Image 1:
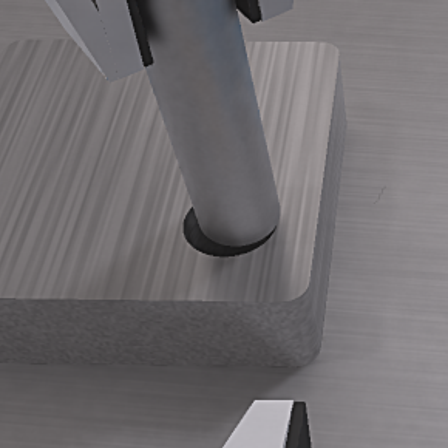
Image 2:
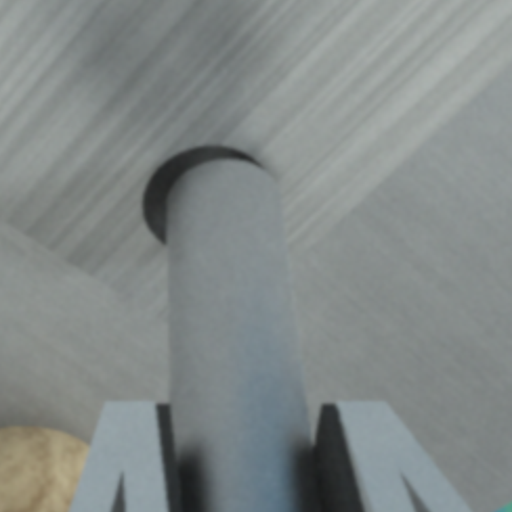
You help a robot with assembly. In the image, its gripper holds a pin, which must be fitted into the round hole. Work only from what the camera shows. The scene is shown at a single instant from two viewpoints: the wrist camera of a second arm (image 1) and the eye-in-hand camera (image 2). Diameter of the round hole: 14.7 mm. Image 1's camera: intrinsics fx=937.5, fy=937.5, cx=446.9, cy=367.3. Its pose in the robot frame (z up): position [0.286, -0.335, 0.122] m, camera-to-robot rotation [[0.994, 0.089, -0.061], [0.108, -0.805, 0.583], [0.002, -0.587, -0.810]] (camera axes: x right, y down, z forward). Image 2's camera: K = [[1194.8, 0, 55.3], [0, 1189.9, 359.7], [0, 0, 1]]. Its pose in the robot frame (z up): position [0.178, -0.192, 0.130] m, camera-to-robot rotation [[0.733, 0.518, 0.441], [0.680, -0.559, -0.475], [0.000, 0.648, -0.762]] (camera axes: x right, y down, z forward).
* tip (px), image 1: (239, 213)
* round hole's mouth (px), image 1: (230, 222)
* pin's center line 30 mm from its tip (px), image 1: (197, 64)
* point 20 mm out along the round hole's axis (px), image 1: (203, 119)
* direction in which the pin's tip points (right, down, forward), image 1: [-0.01, 0.50, 0.87]
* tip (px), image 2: (223, 206)
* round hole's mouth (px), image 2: (207, 202)
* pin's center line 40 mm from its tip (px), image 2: (243, 486)
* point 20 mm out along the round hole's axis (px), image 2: (226, 311)
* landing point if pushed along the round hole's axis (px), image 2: (223, 202)
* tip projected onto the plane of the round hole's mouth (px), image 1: (240, 217)
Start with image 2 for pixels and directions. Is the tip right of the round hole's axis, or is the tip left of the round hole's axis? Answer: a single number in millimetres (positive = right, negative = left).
1.8
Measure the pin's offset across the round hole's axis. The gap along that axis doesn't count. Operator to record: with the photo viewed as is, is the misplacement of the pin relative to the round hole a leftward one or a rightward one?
Rightward
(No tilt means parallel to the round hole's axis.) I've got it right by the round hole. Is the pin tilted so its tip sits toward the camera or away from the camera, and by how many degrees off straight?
Tip toward the camera, 4°
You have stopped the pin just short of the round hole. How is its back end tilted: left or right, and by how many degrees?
Left, 4°
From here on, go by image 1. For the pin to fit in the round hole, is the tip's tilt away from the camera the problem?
Yes
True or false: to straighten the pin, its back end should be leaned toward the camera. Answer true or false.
false
